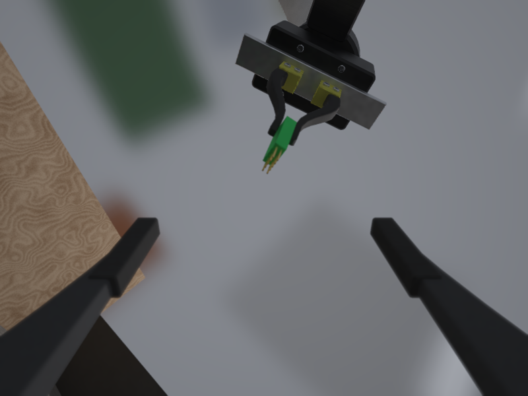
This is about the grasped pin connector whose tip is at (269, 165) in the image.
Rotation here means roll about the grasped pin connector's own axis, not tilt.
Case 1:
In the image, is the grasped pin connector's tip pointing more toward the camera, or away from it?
toward
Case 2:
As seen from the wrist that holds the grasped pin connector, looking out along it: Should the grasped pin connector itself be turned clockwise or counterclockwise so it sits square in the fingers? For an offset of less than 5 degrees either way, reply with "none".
clockwise
